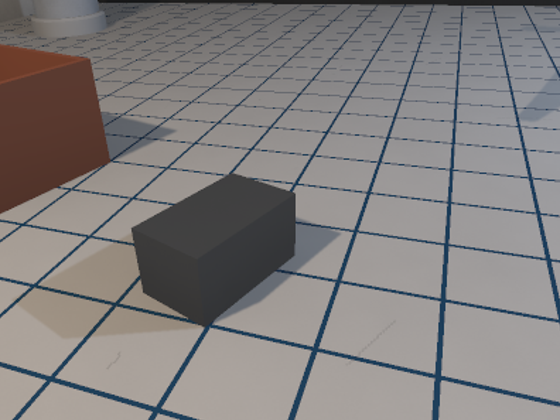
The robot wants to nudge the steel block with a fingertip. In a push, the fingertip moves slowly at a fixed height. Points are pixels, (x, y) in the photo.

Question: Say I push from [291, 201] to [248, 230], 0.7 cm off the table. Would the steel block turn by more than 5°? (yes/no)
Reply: no
